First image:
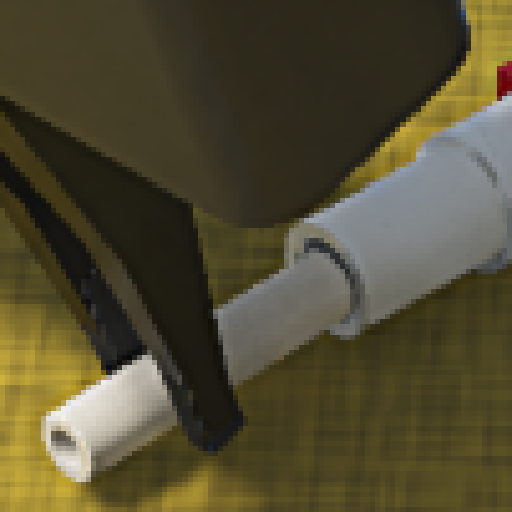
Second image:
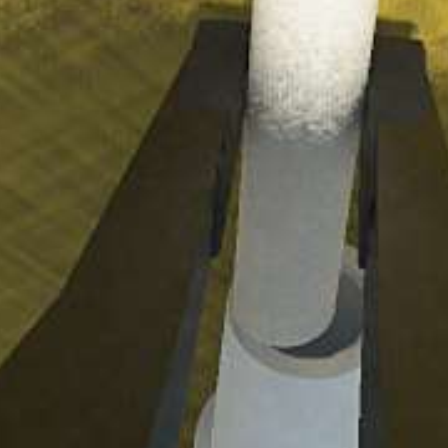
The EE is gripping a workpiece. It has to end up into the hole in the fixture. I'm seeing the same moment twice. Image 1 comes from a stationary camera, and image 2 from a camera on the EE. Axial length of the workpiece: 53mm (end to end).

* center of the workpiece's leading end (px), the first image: (327, 284)
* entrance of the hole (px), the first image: (325, 280)
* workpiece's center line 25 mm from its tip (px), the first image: (206, 360)
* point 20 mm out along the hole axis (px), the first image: (226, 334)
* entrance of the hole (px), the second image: (312, 304)
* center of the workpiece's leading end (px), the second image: (284, 304)
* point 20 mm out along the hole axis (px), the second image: (333, 190)
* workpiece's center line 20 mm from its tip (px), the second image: (296, 180)
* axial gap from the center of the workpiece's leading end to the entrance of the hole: 2.4 mm
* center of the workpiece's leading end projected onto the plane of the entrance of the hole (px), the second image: (281, 316)
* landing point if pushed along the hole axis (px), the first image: (339, 278)

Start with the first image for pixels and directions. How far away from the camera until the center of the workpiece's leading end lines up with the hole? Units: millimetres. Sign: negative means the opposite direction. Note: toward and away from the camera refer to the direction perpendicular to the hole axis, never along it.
3.6

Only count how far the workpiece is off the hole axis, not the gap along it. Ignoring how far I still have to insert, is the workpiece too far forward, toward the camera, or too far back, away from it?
It's too far forward.
